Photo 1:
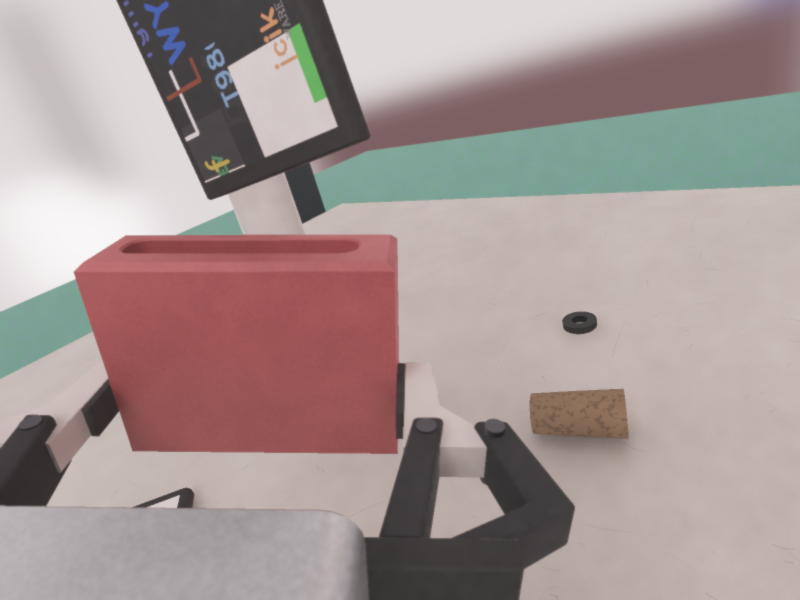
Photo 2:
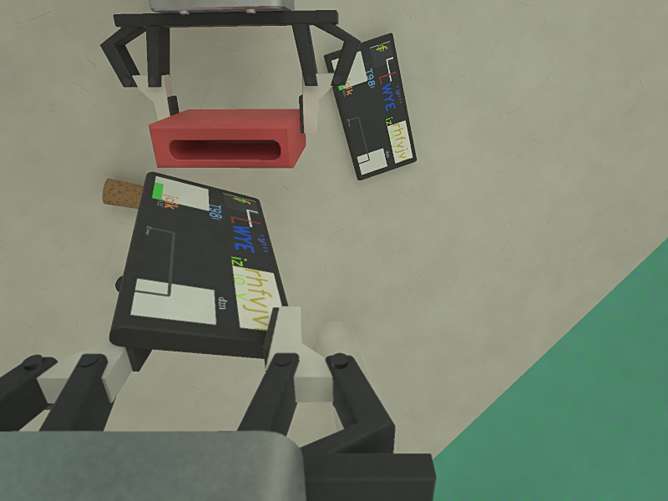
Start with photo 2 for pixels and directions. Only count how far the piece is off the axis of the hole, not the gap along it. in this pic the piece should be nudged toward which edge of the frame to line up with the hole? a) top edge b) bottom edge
a

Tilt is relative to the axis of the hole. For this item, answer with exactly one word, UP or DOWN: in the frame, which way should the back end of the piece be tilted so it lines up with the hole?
UP

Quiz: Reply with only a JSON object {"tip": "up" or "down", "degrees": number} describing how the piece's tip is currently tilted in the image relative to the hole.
{"tip": "up", "degrees": 8}

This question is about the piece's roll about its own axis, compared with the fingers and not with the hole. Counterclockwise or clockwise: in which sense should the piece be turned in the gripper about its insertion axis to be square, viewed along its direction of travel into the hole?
Counterclockwise

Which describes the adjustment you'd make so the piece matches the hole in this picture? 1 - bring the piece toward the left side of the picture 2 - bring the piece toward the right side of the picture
2

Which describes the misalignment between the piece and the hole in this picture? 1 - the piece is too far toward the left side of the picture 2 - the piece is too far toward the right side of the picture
1

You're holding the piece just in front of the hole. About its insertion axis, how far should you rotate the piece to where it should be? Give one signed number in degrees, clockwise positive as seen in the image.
-24°

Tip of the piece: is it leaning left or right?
Left.

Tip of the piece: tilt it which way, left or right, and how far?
19° to the right

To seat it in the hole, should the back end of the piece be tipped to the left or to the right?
left
